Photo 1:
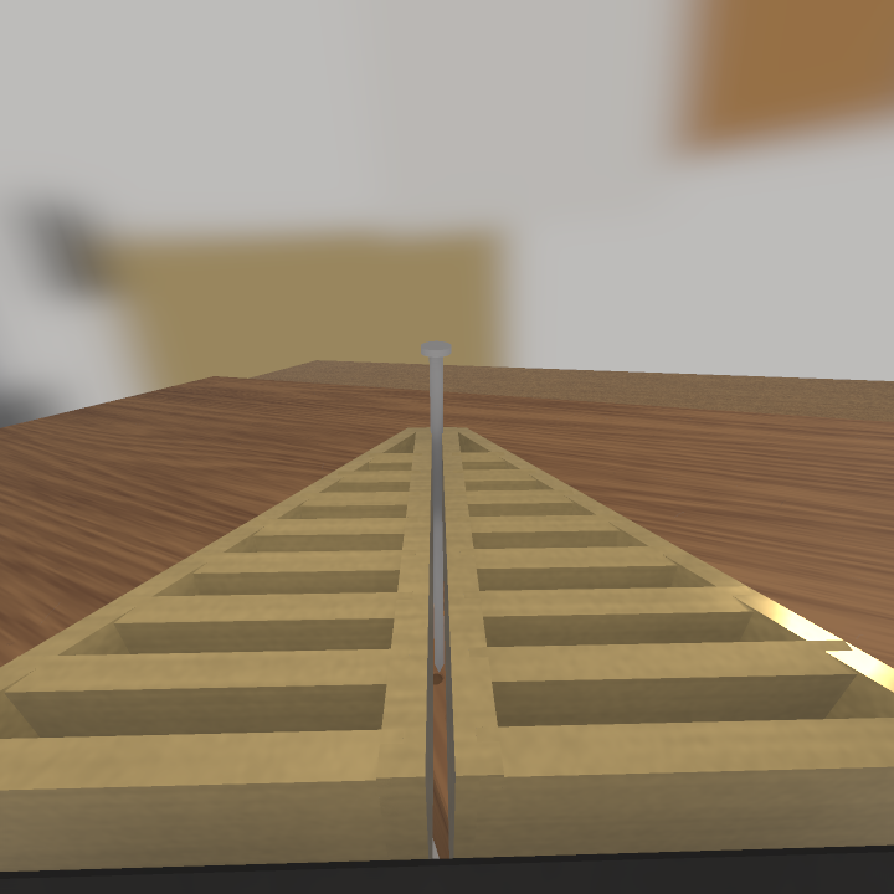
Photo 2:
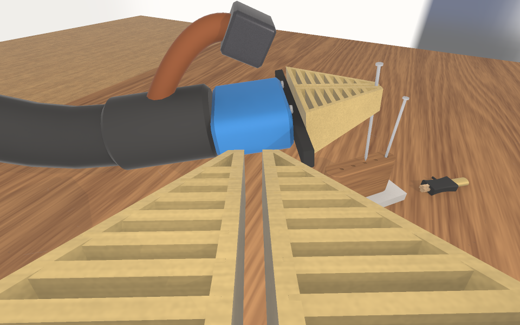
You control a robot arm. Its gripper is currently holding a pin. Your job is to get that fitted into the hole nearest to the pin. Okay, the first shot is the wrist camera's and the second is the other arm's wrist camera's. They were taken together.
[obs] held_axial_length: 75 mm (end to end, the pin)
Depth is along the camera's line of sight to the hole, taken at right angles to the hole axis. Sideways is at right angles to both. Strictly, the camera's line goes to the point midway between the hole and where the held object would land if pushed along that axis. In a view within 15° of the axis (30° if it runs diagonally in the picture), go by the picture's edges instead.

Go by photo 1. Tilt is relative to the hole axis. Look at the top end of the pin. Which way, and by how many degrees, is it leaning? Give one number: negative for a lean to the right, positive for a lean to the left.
-2.9°
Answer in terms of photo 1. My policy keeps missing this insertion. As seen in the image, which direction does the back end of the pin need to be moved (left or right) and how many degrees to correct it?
Left, 2.9 degrees
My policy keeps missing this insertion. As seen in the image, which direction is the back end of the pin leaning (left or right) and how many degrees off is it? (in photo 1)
Right, 2.9 degrees
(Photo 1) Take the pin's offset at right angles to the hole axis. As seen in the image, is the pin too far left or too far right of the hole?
Too far right
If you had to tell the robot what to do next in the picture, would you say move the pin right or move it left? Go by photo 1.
I'd say move it left.
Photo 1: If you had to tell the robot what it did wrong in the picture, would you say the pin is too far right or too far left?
I'd say it's too far right.
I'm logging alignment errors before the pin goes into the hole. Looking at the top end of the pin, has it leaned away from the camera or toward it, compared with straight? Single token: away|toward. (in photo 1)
toward
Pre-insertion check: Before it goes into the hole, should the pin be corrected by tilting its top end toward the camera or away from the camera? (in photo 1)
Its top end should be tilted 9.4° away from the camera.
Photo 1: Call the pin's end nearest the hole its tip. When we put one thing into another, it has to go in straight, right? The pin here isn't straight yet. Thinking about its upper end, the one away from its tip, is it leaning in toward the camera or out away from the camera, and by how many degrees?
In toward the camera, 9.4 degrees.
